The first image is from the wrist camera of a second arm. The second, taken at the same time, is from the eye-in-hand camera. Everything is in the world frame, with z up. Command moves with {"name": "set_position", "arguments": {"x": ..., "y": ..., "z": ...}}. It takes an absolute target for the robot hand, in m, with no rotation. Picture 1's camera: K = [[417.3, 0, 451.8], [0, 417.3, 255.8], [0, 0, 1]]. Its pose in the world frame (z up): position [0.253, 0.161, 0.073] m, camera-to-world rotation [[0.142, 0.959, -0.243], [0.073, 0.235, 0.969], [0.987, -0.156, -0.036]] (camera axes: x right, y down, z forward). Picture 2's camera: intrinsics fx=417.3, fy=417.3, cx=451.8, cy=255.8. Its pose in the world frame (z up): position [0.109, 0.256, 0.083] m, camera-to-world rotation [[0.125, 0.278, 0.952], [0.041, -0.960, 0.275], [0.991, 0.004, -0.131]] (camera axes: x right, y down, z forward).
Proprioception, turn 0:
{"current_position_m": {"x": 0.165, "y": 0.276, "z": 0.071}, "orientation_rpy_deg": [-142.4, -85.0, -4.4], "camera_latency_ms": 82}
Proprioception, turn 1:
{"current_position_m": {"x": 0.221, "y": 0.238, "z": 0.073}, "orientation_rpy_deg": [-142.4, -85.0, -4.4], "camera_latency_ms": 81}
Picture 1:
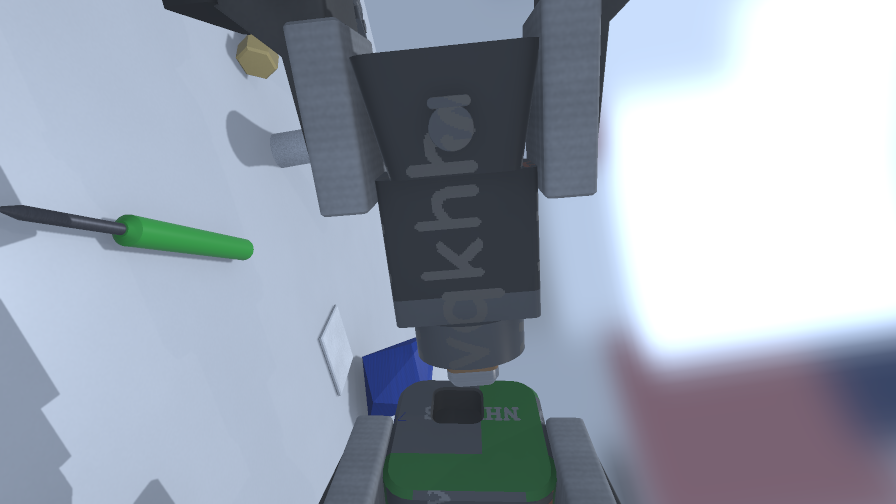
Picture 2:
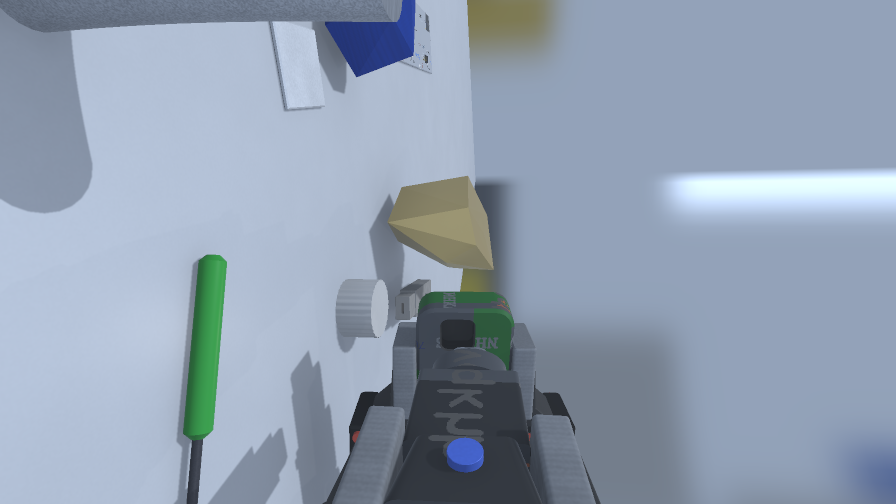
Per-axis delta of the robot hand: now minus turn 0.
{"x": 0.056, "y": -0.038, "z": 0.002}
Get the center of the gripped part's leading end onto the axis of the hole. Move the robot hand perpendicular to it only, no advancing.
{"name": "set_position", "arguments": {"x": 0.219, "y": 0.240, "z": 0.069}}
